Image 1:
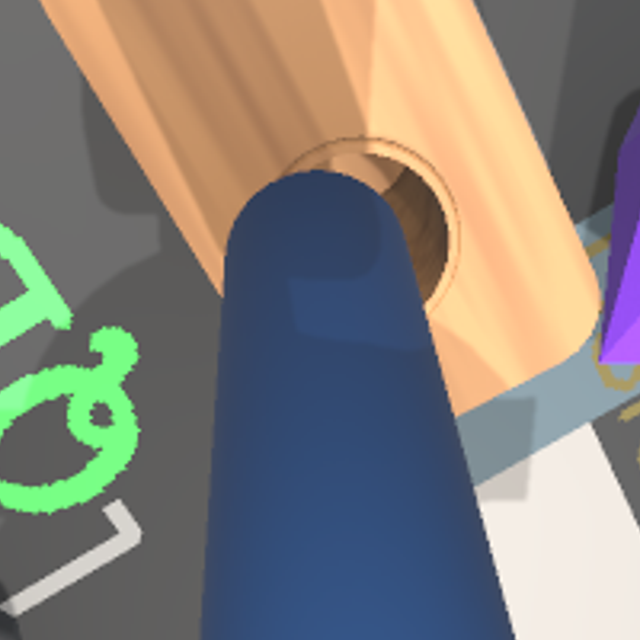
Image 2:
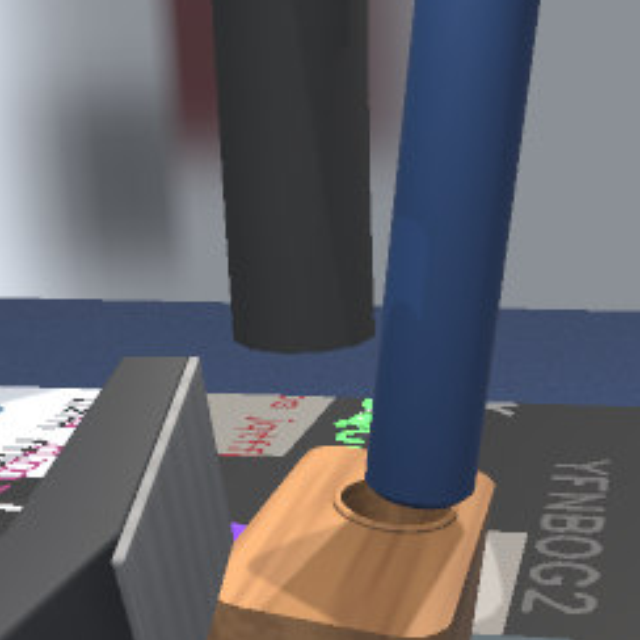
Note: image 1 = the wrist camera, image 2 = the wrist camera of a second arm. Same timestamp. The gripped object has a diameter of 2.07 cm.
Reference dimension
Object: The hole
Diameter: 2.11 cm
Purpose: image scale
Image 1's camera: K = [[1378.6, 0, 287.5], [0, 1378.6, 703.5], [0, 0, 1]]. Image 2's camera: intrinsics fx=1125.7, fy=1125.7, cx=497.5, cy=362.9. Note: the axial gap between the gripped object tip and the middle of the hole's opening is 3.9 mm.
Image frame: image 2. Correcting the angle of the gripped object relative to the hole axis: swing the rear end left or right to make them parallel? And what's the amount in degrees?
right, 1 degree

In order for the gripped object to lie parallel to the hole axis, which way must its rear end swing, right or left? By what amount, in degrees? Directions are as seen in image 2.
right, 1 degree

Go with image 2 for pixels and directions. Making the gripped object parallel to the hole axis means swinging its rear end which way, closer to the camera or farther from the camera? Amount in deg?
closer, 1 degree

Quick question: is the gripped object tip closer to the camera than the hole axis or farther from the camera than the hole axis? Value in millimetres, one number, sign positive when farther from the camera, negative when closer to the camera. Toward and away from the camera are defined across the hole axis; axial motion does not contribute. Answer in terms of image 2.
-3.0

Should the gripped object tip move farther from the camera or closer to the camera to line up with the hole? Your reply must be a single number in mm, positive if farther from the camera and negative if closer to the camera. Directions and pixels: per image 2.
3.0
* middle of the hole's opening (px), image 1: [358, 247]
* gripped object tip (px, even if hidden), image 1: [315, 260]
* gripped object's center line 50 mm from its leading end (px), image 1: [334, 451]
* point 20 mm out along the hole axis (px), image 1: [366, 308]
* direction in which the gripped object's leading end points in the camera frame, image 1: [-0.02, -0.58, 0.81]
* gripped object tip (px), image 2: [419, 490]
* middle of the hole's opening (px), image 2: [396, 500]
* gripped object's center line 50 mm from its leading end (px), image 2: [450, 226]
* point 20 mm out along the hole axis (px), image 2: [408, 401]
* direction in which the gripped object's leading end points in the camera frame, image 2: [-0.13, 0.95, 0.28]
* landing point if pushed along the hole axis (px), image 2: [416, 509]
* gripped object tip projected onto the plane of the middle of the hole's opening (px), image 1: [315, 249]

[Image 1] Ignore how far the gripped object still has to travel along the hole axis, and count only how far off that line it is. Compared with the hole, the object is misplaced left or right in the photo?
Left

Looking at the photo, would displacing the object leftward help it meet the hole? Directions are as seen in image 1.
No
